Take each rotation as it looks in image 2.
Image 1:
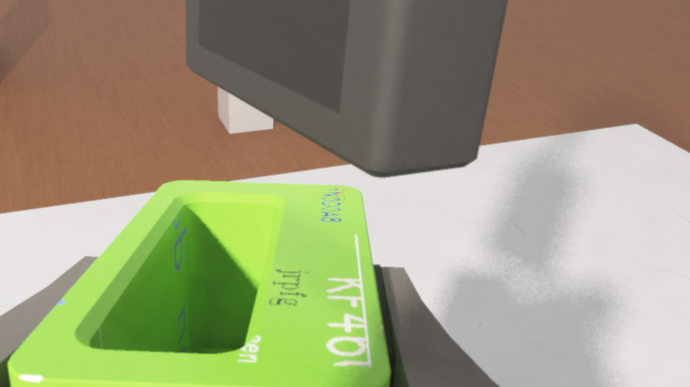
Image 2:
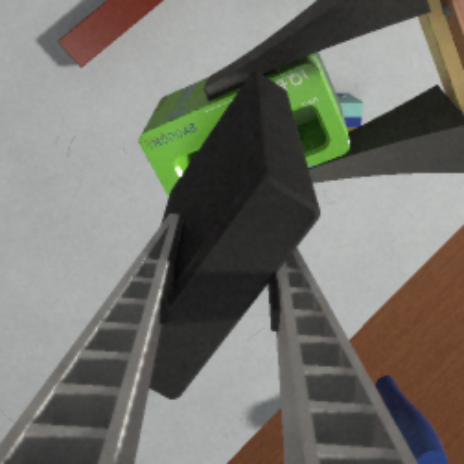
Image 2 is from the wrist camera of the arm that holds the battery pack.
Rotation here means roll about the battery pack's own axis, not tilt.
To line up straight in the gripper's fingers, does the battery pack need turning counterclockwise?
yes
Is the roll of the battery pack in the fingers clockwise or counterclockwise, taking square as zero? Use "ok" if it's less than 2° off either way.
clockwise
